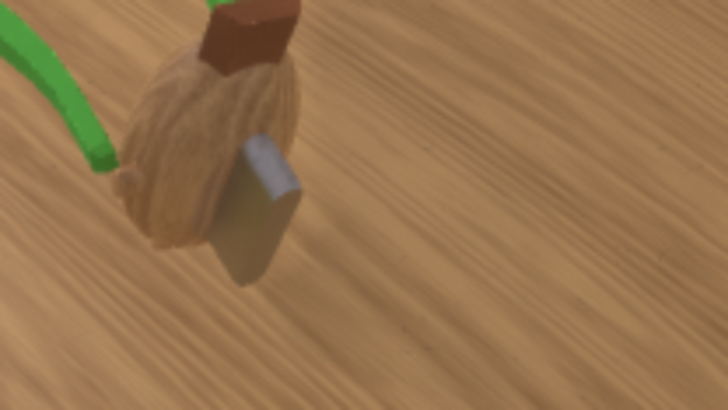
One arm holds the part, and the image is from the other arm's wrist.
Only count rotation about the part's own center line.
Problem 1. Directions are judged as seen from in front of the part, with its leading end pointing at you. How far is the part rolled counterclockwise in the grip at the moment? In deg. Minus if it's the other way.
-16
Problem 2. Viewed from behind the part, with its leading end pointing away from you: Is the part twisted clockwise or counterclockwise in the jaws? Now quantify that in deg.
Counterclockwise, 16°
